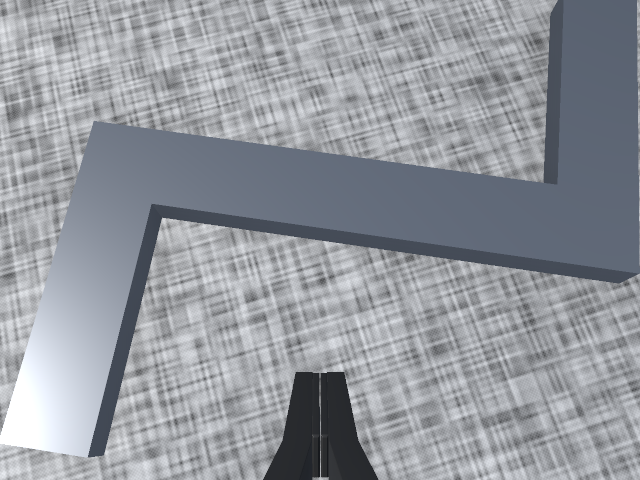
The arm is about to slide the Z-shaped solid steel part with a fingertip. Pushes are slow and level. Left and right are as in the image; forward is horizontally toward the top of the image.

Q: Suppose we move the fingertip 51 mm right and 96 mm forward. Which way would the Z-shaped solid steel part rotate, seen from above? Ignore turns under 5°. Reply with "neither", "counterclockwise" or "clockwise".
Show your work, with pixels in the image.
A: The push goes from (319, 391) to (476, 85).
In the image, it goes mostly up.
The center of mass is at (354, 201).
The push's line passes right of the center of mass.
Pushing up, right of the center of mass, turns it counterclockwise.
Answer: counterclockwise

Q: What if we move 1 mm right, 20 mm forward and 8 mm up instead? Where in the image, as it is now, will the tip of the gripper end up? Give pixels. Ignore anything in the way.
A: (323, 314)

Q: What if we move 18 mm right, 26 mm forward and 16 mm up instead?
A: (389, 284)
